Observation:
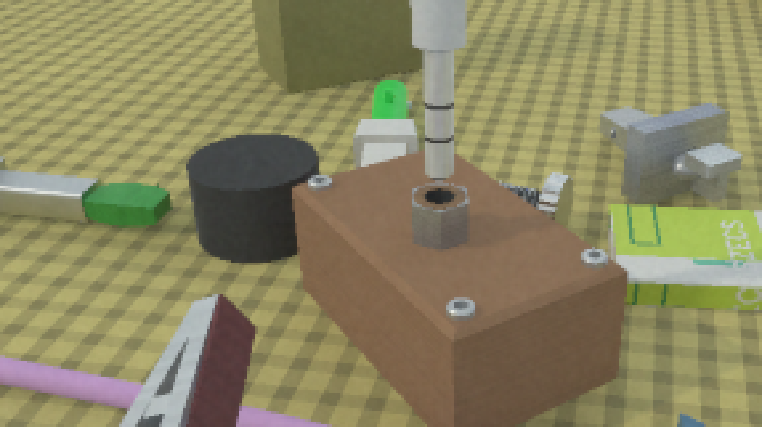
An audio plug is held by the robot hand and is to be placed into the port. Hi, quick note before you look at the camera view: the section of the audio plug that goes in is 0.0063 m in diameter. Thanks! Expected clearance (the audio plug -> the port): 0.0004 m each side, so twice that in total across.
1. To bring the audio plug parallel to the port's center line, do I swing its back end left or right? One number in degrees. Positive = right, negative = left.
-1
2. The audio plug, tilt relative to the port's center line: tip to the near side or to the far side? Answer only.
Near side
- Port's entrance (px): (439, 196)
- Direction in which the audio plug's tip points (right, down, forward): [-0.02, 0.90, 0.44]
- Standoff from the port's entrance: 4.9 mm
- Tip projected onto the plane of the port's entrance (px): (439, 196)
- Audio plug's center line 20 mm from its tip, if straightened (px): (437, 93)
